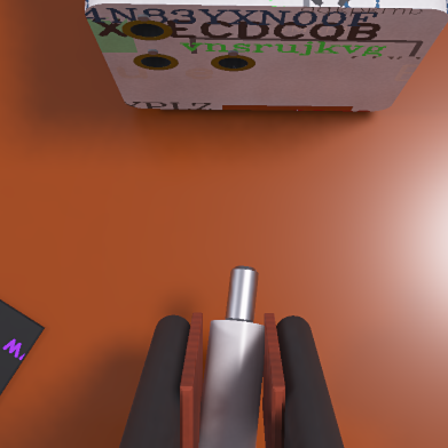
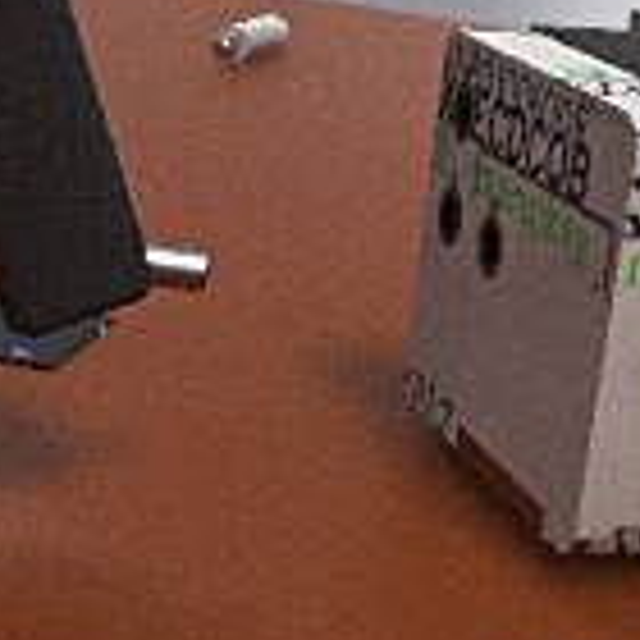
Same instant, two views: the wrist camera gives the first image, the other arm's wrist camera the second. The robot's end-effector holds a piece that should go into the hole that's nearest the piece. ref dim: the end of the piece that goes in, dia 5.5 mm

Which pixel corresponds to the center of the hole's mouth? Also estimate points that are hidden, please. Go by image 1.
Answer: [233, 63]

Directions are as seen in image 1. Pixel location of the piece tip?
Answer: [245, 268]

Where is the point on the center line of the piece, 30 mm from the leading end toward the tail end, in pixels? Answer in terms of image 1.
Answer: [227, 429]

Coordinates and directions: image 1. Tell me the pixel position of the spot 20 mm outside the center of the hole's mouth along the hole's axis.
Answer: [232, 158]

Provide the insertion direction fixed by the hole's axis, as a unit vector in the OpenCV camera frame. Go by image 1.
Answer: [0.00, -0.98, 0.22]

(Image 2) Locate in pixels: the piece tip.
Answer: [206, 273]

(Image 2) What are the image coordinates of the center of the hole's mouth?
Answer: [490, 245]

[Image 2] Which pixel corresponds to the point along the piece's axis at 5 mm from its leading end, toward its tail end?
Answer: [169, 268]

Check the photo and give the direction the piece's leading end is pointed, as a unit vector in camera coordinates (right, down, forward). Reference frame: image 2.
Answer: [0.98, 0.13, 0.18]

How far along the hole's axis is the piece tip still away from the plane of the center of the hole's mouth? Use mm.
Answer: 41.0 mm

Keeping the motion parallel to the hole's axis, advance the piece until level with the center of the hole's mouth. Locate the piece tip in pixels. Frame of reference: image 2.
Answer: [494, 277]

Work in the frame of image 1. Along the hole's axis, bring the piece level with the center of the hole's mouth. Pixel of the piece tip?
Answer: [246, 69]

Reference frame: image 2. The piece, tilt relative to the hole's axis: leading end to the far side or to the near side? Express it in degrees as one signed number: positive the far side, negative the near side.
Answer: -4.1

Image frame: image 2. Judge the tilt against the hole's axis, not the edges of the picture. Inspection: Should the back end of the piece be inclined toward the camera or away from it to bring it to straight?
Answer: The back end should be inclined 4.1° toward the camera.

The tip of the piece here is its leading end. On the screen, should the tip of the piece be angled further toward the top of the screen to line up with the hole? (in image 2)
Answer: Yes

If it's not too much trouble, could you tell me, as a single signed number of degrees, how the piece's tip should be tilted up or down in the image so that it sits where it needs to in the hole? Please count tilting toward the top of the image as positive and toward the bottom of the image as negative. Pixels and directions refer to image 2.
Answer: +7.1°

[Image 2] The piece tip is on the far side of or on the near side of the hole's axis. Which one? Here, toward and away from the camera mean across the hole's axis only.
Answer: Near side

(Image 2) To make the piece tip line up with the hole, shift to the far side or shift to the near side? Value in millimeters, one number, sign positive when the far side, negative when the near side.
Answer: 1.6
